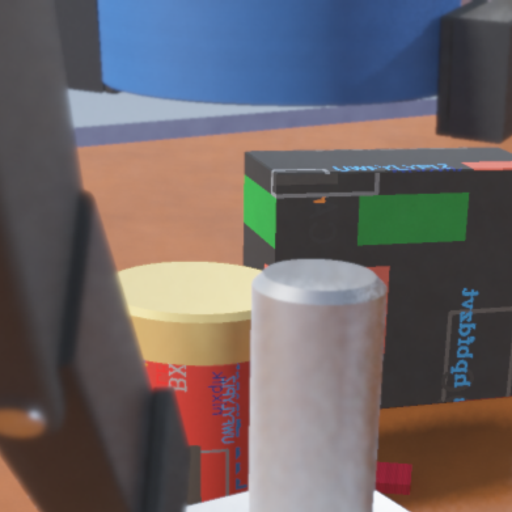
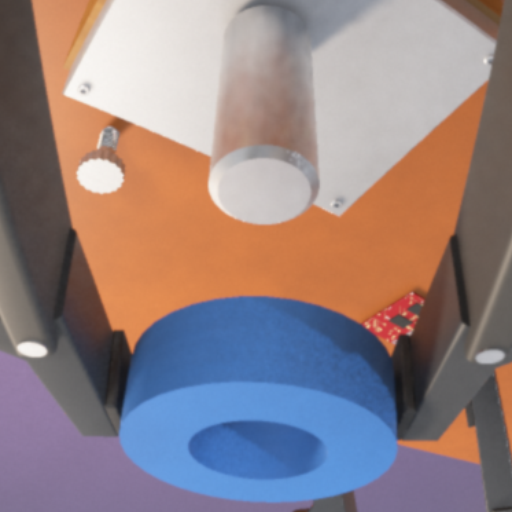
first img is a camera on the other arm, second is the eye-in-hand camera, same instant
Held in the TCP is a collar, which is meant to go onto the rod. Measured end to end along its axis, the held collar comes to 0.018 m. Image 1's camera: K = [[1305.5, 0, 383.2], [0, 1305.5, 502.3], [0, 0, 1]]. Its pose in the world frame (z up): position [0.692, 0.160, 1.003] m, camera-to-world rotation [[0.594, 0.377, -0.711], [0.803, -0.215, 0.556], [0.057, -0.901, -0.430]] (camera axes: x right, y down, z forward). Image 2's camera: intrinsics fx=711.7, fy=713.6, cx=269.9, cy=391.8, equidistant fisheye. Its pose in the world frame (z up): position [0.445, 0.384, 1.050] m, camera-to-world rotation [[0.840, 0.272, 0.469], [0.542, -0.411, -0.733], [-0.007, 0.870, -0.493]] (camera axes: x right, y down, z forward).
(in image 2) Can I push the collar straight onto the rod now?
No. Tilt the collar's tail end 2° right, pivoting on its leading end. Move the collar 18.1 mm closer to the camera. Then push it straight on.
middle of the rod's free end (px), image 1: x=319, y=274
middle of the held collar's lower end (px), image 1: x=281, y=81
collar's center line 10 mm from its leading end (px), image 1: x=281, y=13
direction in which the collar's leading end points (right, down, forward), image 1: [-0.02, 0.91, 0.42]
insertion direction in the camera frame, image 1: [-0.06, 0.90, 0.43]
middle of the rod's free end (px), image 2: x=264, y=192
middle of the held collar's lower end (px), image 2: x=262, y=374
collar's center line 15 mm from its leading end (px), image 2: x=258, y=439
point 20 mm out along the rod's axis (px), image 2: x=262, y=262
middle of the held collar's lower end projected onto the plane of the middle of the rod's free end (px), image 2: x=264, y=247
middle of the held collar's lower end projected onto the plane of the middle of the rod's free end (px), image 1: x=276, y=299
